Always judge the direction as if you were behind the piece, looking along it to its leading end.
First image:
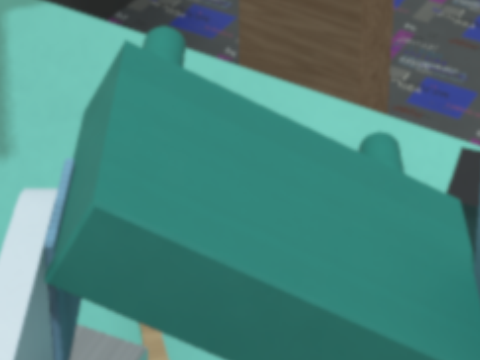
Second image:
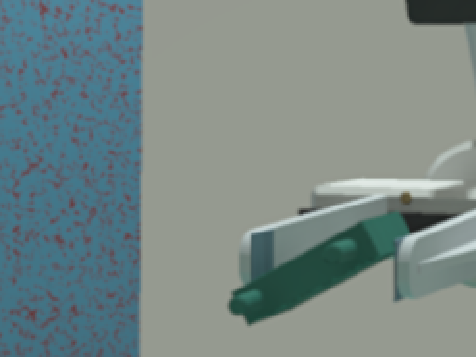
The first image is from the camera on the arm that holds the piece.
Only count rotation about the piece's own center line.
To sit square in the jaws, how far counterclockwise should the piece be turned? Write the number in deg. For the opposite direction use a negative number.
29.0
